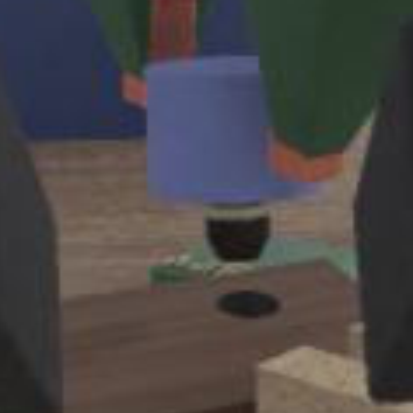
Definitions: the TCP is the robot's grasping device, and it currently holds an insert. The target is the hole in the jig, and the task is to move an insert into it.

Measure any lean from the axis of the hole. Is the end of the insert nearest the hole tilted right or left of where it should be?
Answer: right

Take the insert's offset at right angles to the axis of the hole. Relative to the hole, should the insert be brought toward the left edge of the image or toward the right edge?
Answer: It should be brought toward the right edge.

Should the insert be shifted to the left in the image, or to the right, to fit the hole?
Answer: It should be shifted to the right.

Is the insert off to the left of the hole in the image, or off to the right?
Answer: It's off to the left.

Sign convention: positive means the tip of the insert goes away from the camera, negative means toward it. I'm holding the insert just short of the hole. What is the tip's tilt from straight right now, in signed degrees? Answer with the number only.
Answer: -10

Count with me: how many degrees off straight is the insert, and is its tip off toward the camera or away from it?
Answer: 10 degrees, toward the camera.

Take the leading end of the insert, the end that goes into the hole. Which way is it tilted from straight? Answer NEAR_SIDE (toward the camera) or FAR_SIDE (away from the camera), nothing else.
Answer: NEAR_SIDE
